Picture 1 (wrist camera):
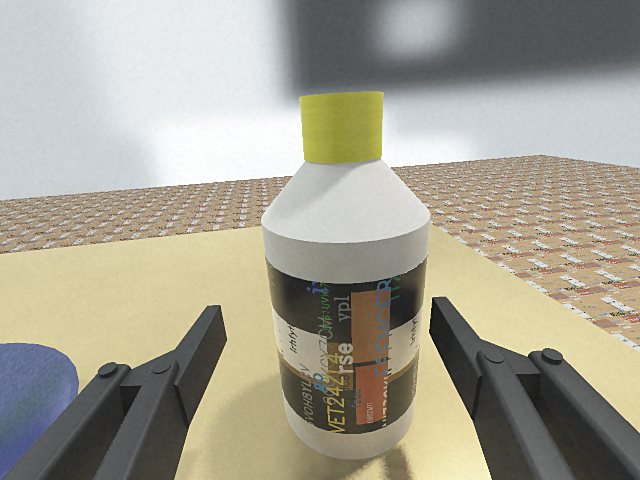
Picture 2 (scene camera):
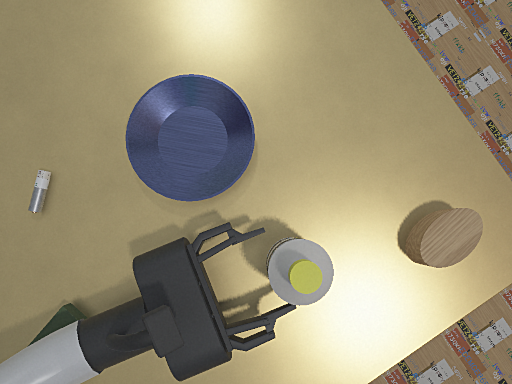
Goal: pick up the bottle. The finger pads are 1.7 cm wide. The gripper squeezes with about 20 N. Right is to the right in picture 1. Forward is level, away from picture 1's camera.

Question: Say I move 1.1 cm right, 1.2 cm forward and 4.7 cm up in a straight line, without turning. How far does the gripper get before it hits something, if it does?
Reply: All the way
